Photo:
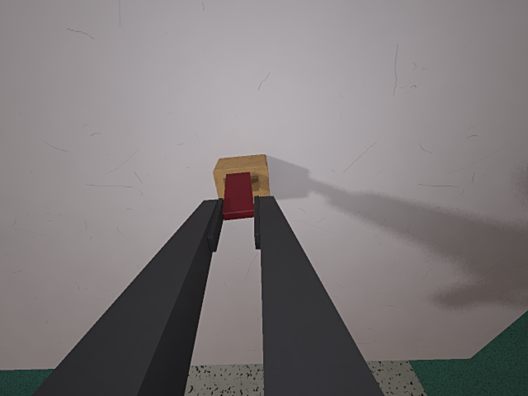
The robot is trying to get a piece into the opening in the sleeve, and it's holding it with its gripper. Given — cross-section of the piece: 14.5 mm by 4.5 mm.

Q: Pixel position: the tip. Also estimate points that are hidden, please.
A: (238, 175)
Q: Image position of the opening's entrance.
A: (242, 185)
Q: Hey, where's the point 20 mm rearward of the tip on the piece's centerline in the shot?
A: (238, 193)
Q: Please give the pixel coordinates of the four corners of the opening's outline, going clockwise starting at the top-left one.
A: (224, 179), (257, 176), (259, 191), (227, 194)
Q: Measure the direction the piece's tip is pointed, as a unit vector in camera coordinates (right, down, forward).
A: [-0.10, -0.54, 0.84]
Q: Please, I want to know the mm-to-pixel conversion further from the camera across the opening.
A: 1.4
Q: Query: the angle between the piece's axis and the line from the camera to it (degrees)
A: 28.0
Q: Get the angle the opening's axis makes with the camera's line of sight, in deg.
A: 28.2
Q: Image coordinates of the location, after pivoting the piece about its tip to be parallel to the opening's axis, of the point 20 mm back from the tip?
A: (235, 191)
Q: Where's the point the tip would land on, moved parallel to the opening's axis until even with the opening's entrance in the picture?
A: (238, 174)
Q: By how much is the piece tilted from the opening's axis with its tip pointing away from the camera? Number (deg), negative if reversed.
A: -2.1
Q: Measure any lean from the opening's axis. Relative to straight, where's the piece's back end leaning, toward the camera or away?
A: It's leaning away from the camera.
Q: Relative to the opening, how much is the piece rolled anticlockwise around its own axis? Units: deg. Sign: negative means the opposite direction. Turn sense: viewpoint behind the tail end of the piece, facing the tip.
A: -1.6
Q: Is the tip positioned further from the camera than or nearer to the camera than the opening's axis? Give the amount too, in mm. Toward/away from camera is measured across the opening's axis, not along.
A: 8 mm nearer
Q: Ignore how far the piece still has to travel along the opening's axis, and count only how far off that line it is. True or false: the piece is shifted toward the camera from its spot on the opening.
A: True
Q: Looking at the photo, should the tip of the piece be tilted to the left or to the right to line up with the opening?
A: To the right.
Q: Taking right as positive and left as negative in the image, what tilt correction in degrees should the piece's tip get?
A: 5.0°
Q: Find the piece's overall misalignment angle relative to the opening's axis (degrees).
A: 5.4
